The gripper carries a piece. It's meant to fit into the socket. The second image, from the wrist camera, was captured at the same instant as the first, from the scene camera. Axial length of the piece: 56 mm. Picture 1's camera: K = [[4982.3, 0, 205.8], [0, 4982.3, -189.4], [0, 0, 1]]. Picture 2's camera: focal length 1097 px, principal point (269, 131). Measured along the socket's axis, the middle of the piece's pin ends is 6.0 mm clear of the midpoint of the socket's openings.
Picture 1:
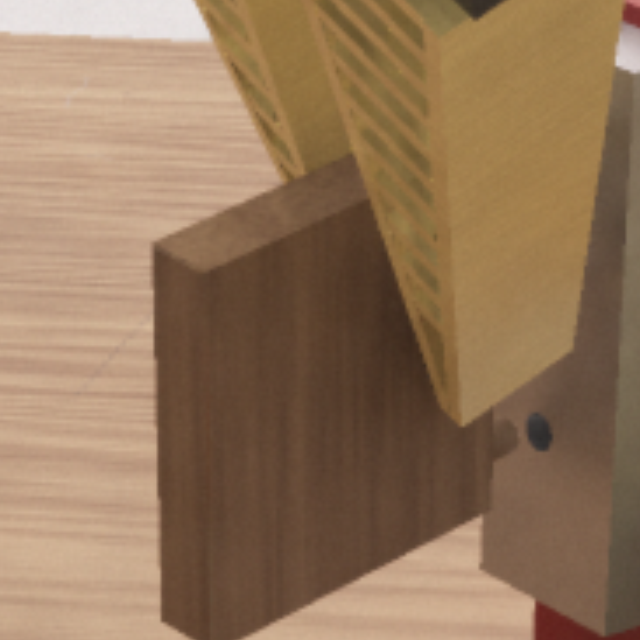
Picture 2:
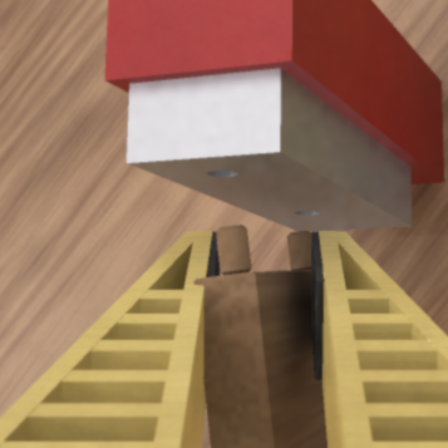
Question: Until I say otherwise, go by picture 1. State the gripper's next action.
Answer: Tilt the piece's tail end 9° up in the image, pivoting on its leading end. Turn it 5° counterclockwise, as seen from its tail end. Then slide it straight in.
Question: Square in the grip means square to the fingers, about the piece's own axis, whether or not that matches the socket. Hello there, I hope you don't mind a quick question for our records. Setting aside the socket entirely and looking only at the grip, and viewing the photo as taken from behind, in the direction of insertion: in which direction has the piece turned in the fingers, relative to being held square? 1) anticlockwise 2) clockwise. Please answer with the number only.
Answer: 1
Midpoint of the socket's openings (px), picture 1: (546, 284)
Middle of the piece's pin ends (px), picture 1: (509, 293)
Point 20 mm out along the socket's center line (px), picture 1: (424, 316)
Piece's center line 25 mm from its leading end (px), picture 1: (367, 362)
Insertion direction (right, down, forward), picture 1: [0.80, -0.14, 0.59]
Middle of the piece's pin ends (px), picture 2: (268, 229)
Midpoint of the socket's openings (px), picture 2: (269, 195)
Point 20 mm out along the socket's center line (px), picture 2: (268, 311)
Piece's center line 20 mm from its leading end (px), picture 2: (282, 346)
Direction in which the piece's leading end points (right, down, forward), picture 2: [-0.11, -0.98, 0.15]
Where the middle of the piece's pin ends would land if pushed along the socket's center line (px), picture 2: (268, 195)
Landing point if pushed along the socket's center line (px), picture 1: (545, 283)
